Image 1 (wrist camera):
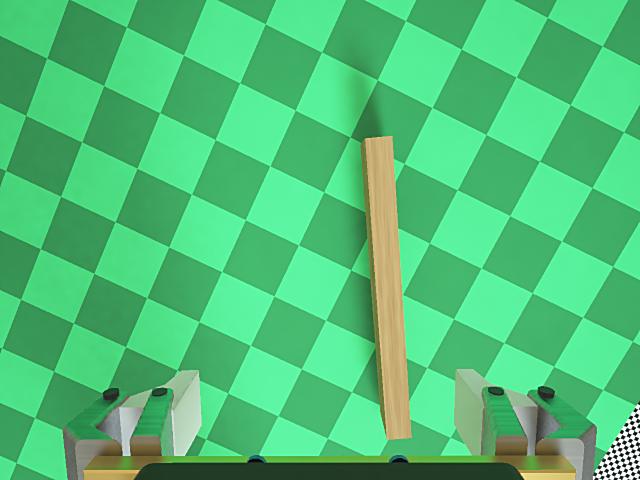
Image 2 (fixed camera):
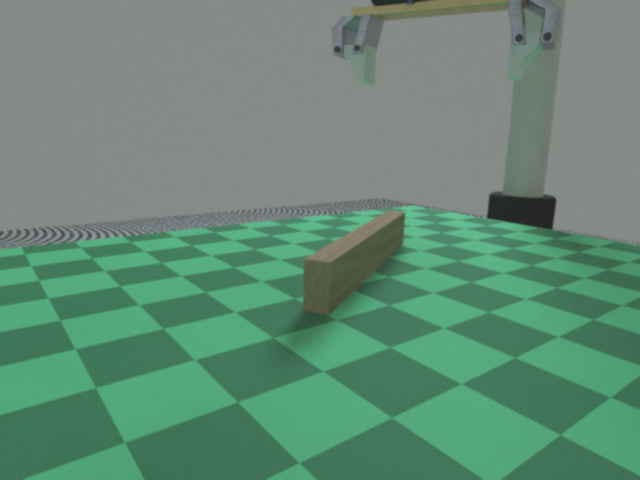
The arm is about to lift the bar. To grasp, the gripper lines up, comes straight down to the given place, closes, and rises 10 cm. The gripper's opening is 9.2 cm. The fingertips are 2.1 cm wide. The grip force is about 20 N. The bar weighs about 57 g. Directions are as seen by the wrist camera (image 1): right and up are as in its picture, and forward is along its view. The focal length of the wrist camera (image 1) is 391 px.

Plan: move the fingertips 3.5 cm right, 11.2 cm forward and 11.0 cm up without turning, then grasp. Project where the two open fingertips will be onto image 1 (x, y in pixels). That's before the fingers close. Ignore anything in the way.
(307, 159) and (449, 157)

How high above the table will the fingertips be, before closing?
1.0 cm

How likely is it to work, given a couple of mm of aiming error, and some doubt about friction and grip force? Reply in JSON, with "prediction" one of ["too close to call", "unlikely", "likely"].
{"prediction": "likely"}

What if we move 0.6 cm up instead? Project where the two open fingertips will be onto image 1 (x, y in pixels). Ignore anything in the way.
(200, 380) and (454, 379)

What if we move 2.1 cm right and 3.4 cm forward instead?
(270, 367) and (476, 366)
